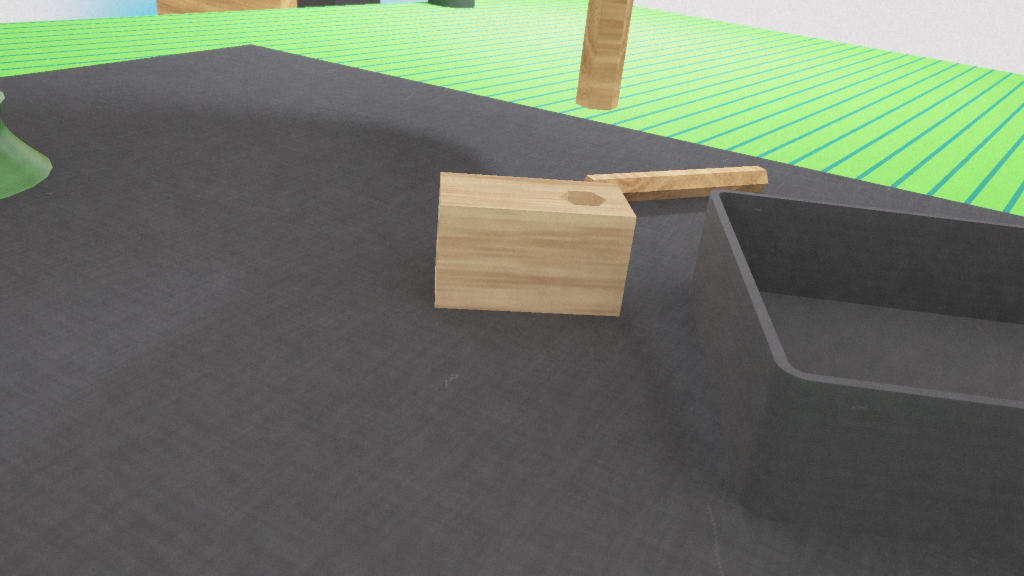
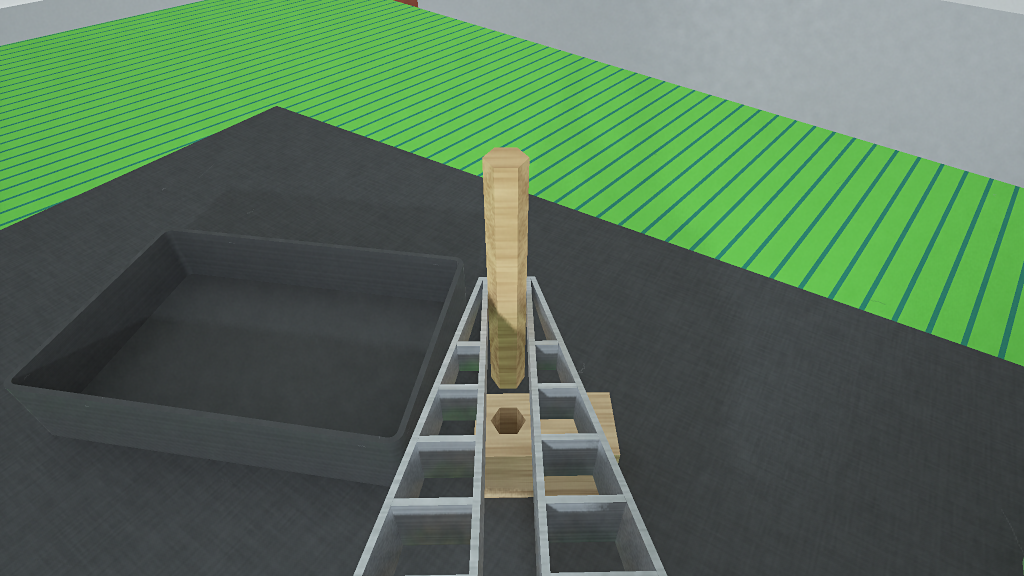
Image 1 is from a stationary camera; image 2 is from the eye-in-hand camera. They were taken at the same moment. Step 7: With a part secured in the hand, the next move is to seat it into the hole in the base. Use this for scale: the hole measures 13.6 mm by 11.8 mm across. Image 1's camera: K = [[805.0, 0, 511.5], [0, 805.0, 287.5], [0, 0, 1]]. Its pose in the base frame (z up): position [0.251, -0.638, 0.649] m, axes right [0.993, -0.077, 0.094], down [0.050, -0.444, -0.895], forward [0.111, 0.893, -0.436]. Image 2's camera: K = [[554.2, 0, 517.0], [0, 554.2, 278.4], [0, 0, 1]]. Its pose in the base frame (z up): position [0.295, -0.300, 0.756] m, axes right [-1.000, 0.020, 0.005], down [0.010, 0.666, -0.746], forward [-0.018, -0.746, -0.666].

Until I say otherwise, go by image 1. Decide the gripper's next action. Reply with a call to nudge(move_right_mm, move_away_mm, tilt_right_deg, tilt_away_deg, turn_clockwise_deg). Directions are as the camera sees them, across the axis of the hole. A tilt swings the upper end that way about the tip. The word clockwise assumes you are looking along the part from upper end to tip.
nudge(0.0, 0.0, 0, 0, 0)
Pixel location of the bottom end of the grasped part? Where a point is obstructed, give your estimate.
[596, 105]
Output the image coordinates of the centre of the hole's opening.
[583, 198]
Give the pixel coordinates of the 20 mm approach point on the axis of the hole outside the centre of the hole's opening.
[593, 129]
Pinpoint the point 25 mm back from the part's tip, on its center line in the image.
[610, 8]
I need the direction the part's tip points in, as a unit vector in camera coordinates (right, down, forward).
[-0.09, 0.89, 0.44]
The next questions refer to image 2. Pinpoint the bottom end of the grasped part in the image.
[507, 376]
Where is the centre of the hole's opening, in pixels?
[508, 420]
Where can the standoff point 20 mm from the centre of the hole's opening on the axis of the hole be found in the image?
[508, 388]
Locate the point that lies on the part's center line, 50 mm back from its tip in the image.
[506, 269]
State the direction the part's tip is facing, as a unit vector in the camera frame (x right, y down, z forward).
[-0.01, 0.75, 0.67]
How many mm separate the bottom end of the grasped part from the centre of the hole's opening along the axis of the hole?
27 mm
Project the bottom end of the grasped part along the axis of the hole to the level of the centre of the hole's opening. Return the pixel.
[508, 420]
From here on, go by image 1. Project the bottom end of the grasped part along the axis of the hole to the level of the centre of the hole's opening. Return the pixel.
[583, 198]
